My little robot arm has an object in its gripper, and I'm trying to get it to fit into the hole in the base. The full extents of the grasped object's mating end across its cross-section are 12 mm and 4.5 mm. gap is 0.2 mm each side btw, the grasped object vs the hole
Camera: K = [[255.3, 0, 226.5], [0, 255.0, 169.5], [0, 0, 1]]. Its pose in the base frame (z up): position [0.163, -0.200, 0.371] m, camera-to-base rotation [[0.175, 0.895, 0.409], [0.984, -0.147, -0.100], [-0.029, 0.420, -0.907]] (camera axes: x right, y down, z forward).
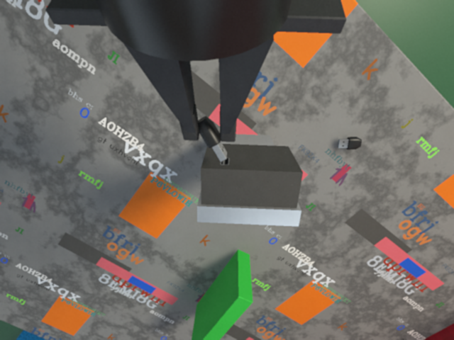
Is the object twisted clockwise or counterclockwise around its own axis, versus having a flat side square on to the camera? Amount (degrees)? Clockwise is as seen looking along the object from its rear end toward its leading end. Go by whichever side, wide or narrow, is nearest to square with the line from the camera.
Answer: clockwise, 13 deg
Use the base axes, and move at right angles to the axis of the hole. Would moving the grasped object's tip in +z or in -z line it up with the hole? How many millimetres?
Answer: -z, 12.3 mm
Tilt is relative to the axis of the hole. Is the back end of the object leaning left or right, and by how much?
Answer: Left, 30°
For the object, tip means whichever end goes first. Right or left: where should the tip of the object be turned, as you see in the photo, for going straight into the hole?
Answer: left
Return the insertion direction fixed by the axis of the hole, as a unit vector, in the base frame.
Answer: [0.98, -0.21, 0.00]
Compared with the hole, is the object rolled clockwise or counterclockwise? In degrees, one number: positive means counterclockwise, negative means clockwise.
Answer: 0
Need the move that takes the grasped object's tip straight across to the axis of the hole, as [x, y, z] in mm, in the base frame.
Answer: [0.1, 0.4, -12.3]
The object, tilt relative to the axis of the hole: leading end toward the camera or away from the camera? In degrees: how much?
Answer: toward, 1 deg
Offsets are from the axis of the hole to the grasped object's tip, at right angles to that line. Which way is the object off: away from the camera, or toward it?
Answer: toward
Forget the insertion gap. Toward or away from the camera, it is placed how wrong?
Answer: Too much toward the camera
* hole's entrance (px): [224, 161]
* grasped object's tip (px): [224, 157]
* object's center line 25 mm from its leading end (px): [205, 124]
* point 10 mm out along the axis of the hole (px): [225, 148]
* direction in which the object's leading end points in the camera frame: [0.48, 0.80, 0.36]
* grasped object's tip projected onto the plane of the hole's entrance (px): [223, 168]
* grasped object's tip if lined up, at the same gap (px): [225, 150]
